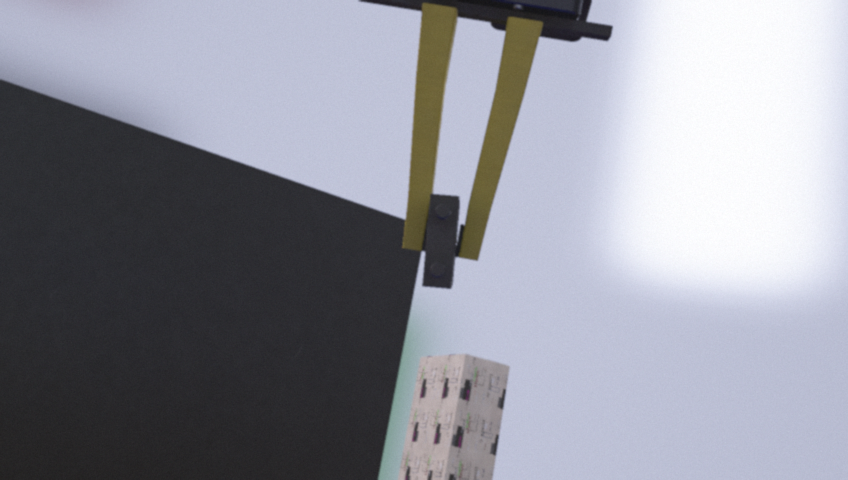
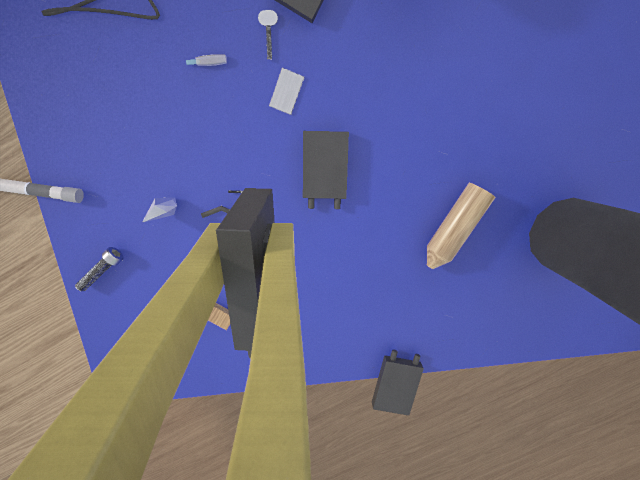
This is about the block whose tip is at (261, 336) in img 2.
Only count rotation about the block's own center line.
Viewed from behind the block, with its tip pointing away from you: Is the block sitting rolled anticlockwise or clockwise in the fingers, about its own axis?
clockwise
